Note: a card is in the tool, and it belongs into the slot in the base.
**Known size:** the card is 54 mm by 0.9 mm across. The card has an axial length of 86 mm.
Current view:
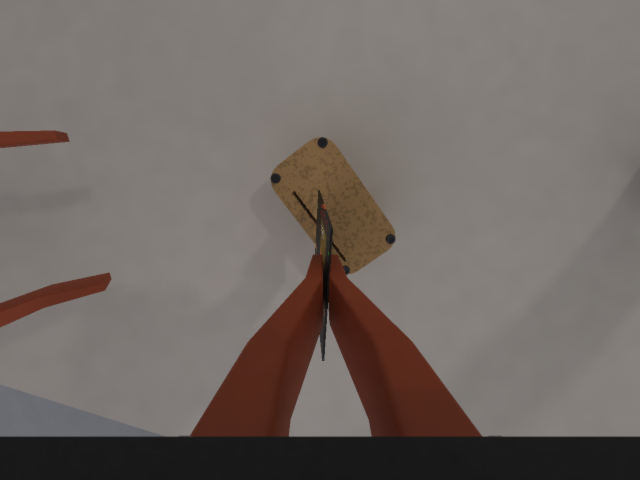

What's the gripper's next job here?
Swing the card's tail end 3 degrees left and 3 degrees up in the image, pivoting on its leading end. Turn it 39 degrees counterclockwise, as seen from its tail end. Shift the card 2 mm right and 3 mm up in the image. Then guide it straight in.
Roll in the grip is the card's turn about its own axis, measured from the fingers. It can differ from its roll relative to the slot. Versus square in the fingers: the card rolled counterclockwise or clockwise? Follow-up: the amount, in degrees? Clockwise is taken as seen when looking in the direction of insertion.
clockwise, 3 degrees
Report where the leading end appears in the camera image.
x=316, y=234
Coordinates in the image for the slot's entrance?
x=320, y=227
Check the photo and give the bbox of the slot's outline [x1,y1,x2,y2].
[293, 192, 345, 260]
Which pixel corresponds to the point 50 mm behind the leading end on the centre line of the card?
x=321, y=263
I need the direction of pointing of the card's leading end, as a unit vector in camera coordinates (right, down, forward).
[-0.05, -0.30, 0.95]
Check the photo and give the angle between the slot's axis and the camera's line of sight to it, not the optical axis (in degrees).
12 degrees
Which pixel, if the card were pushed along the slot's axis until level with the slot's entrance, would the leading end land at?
x=316, y=231
